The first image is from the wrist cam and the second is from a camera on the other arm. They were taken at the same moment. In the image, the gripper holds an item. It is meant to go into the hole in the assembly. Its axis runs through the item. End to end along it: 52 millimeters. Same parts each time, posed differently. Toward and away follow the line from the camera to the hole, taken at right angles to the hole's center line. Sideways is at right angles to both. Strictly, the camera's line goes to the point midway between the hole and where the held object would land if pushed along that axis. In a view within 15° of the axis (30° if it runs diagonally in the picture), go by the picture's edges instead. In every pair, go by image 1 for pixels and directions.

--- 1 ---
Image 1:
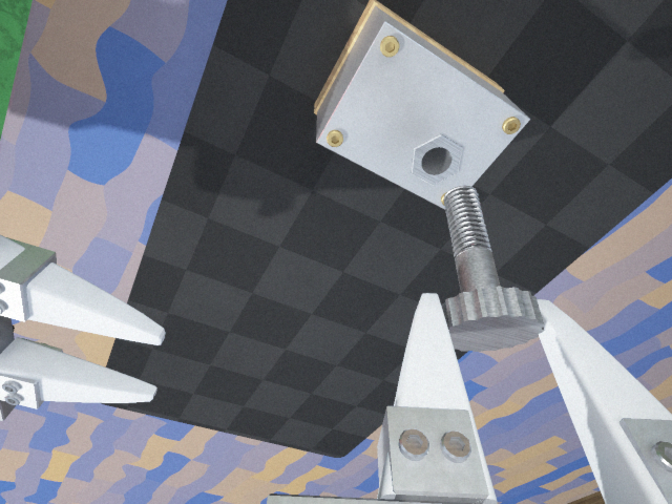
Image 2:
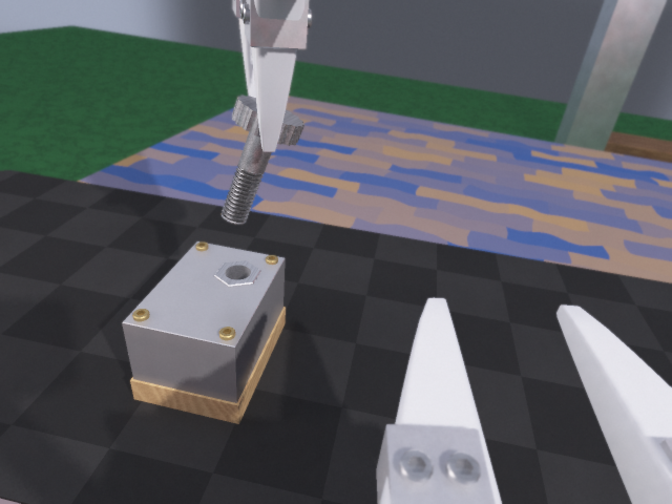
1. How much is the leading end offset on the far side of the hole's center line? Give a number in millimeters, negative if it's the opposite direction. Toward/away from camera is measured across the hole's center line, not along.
0.0
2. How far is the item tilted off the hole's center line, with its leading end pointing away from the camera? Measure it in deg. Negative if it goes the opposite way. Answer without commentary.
-16
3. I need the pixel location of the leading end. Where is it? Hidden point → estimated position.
(460, 195)
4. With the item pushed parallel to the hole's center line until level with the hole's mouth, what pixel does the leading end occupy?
(441, 158)
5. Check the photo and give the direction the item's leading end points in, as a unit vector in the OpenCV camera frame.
[0.00, -0.85, 0.53]

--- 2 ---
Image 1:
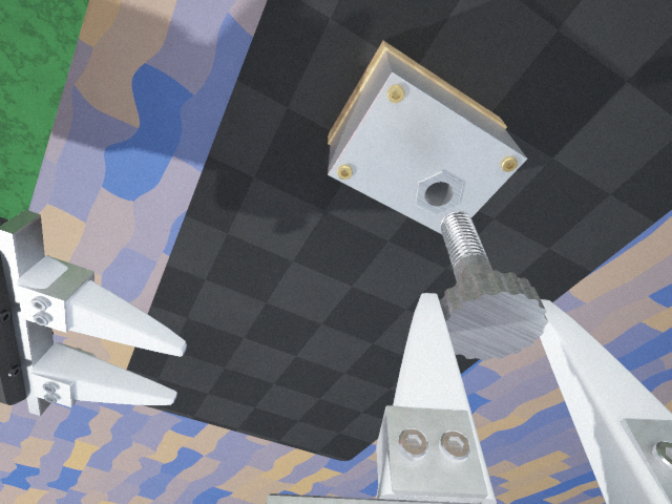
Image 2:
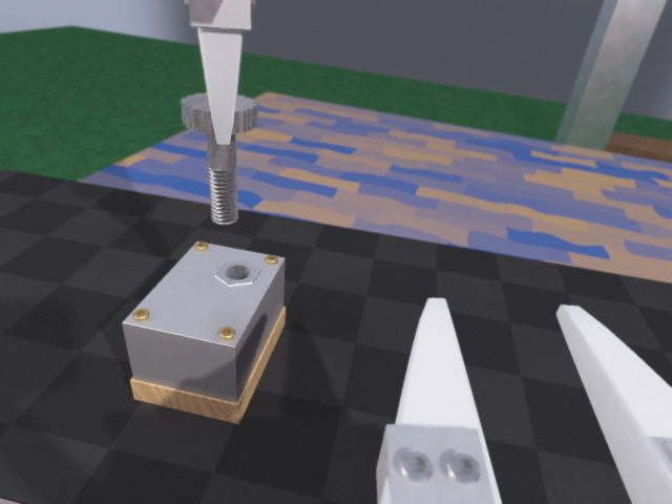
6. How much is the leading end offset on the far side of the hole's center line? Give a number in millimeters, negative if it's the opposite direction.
-4.4
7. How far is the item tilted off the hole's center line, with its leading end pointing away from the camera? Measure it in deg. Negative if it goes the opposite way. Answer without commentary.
0
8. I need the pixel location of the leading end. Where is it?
(455, 223)
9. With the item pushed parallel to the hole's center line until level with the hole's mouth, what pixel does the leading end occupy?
(441, 184)
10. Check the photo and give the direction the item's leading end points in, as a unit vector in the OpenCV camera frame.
[0.03, -0.63, 0.78]

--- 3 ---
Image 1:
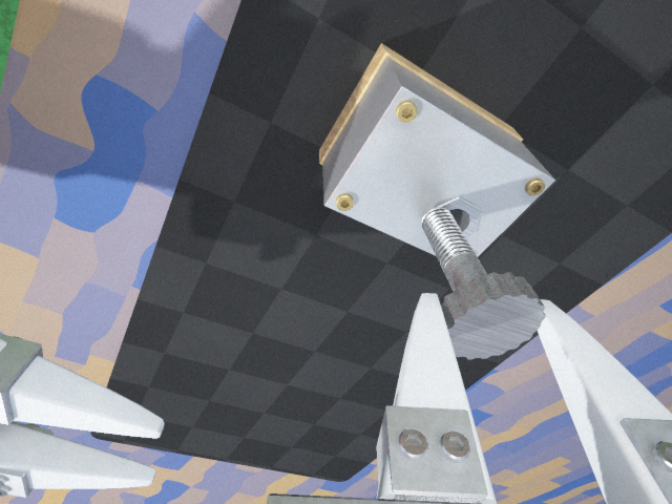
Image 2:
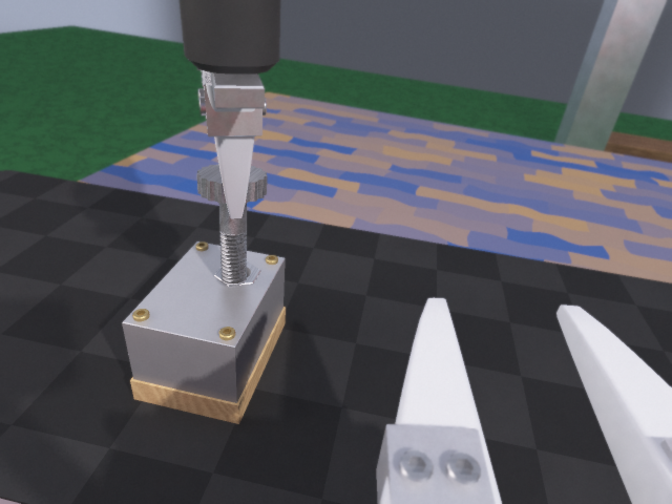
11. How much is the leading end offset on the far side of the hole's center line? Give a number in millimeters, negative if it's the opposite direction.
-6.0
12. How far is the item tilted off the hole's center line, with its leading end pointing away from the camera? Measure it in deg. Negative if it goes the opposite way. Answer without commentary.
-4
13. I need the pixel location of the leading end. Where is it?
(436, 219)
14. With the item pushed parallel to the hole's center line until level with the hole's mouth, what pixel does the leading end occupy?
(435, 216)
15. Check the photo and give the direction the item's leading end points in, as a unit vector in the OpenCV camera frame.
[-0.14, -0.66, 0.74]
